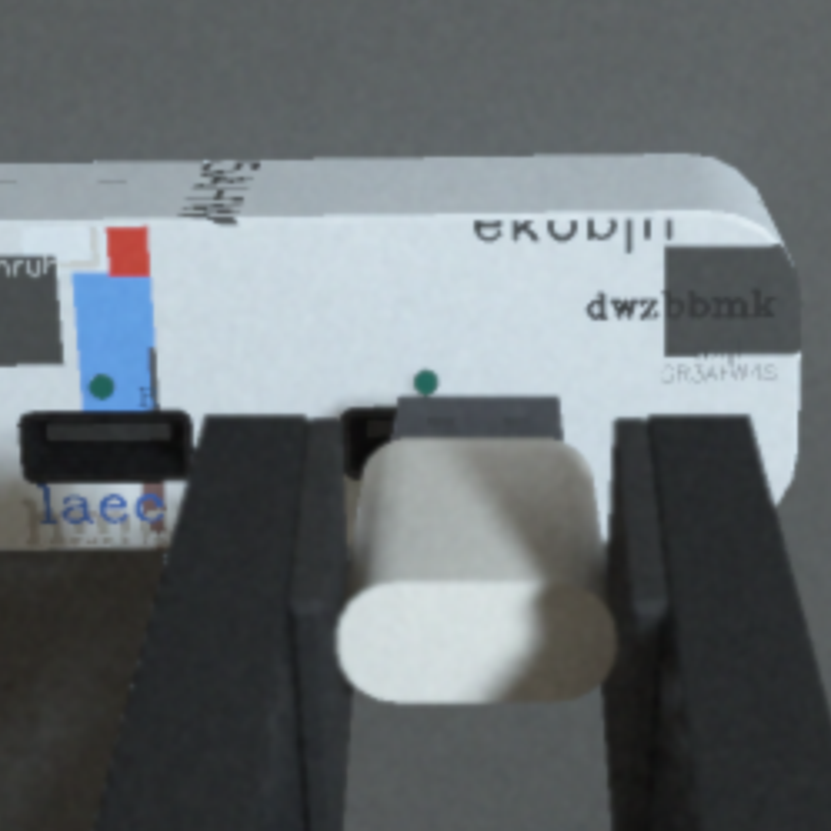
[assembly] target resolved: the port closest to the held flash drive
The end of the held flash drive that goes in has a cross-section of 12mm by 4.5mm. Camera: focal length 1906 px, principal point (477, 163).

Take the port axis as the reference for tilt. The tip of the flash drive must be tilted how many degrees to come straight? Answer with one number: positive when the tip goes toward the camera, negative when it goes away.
+2.4°

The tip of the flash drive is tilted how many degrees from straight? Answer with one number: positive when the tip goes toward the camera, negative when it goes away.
-2.4°

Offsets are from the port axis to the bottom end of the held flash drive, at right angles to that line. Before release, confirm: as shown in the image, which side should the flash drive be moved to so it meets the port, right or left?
Left

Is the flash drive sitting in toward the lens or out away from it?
in
